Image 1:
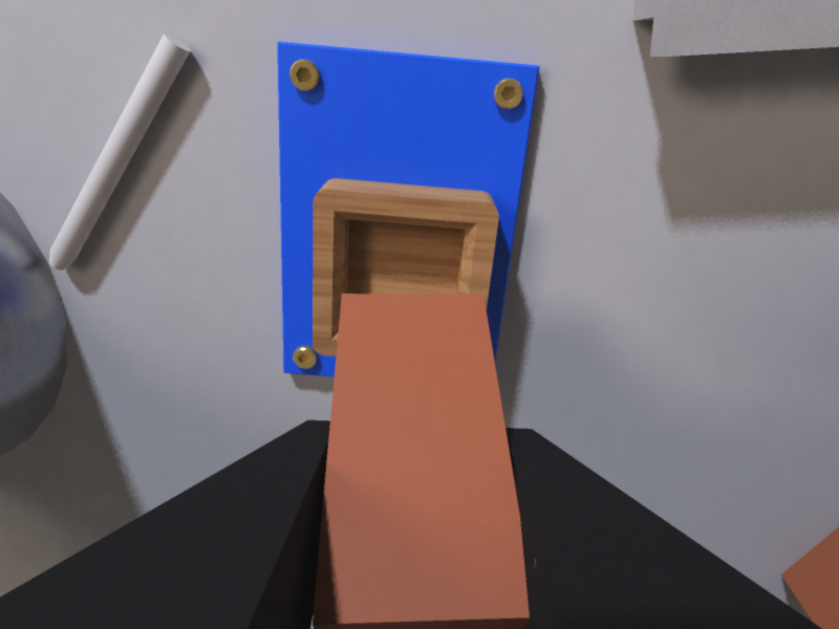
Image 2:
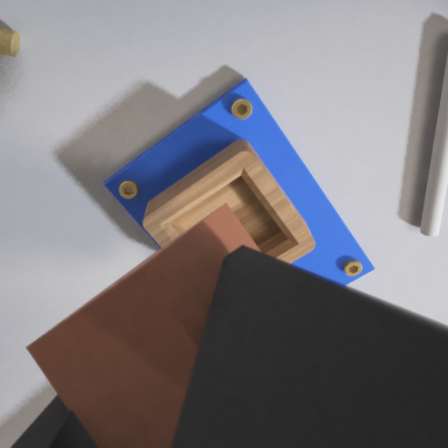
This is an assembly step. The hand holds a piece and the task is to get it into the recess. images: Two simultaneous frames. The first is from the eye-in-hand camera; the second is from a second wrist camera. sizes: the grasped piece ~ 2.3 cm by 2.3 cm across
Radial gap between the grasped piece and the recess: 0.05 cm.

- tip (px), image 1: [411, 341]
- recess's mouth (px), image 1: [401, 284]
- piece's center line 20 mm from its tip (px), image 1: [414, 438]
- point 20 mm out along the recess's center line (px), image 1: [394, 325]
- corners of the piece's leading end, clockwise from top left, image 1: [341, 293], [483, 294], [469, 382], [348, 383]
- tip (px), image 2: [216, 268]
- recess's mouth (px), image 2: [229, 234]
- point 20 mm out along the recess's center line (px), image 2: [234, 274]
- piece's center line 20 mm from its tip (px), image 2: [191, 299]
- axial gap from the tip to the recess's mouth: 19.0 mm
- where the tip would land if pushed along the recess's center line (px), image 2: [213, 231]
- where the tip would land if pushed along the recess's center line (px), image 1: [414, 300]

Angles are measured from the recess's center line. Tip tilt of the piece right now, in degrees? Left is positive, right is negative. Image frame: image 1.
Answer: +6°

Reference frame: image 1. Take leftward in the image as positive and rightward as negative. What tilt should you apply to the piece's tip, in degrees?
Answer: -6°

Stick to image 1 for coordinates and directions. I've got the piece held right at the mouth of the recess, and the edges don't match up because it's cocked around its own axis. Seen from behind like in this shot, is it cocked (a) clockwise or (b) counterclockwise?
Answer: b

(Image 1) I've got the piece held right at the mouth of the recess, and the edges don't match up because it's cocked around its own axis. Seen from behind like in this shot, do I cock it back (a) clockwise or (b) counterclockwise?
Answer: a

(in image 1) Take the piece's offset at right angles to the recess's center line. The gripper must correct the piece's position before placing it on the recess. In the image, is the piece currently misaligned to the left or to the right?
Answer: To the right

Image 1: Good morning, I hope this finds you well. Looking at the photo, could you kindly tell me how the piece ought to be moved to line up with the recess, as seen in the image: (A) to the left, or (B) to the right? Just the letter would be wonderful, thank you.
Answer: A

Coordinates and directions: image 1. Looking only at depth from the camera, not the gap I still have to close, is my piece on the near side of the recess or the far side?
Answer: It's on the far side.

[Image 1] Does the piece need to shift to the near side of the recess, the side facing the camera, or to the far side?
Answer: near

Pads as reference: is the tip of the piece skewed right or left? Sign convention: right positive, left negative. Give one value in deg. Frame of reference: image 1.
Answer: -4

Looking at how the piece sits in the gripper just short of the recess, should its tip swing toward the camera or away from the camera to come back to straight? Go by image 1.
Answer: Its tip should swing 20° away from the camera.

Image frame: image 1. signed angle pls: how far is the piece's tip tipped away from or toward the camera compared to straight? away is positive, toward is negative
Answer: -20°
